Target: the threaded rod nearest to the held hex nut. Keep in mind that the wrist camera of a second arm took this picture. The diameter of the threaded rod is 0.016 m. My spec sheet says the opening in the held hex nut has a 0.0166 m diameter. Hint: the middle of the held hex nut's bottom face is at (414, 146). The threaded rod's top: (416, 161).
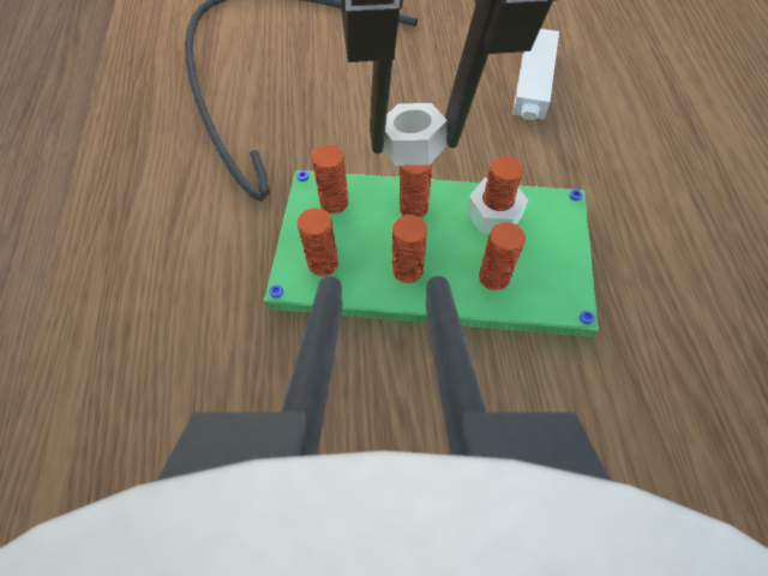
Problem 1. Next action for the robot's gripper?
Tilt the held hex nut's back end 6° right and 8° towards the camera, pivoting on its bottom. Shift the held hex nut 1.2 mm right and 3.9 mm away from the camera. Then guide it straight on.
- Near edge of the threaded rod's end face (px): (415, 173)
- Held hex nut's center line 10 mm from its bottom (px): (413, 128)
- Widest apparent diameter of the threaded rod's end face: 30 px
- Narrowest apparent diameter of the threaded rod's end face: 23 px
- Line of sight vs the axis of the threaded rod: 42°
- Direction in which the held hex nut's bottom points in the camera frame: [0.11, 0.60, 0.79]
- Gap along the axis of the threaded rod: 13.9 mm
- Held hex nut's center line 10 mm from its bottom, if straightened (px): (415, 130)
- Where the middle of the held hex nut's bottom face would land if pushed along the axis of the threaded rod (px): (413, 167)
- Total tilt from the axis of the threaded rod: 10°
